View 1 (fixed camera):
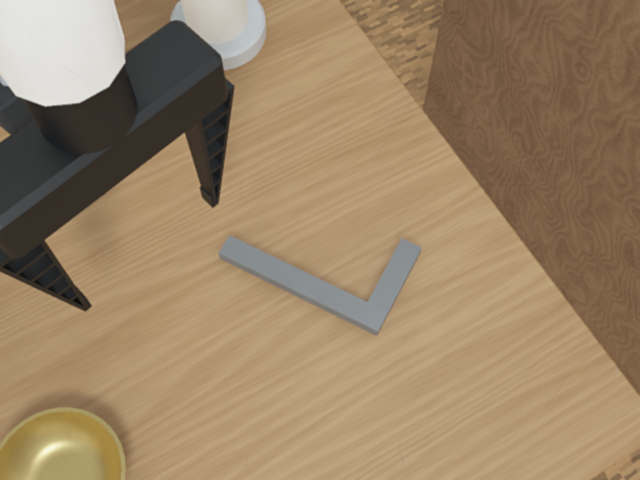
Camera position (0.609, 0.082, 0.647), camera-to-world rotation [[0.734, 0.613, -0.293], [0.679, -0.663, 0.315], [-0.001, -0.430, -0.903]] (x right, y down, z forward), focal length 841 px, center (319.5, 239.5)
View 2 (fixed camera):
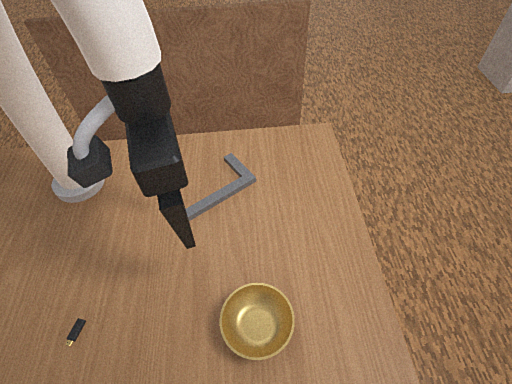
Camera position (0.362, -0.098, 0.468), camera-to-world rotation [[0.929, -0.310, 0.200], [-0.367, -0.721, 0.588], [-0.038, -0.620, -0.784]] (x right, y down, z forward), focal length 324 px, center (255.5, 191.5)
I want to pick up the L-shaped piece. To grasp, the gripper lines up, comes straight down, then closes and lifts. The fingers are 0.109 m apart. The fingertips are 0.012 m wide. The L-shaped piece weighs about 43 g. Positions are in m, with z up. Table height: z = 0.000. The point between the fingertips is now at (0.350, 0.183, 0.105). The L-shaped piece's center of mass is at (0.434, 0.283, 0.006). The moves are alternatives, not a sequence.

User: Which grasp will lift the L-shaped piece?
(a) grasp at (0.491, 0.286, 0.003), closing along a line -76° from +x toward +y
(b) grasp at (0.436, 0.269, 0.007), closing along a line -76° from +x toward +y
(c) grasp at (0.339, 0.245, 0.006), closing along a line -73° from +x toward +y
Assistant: (b)
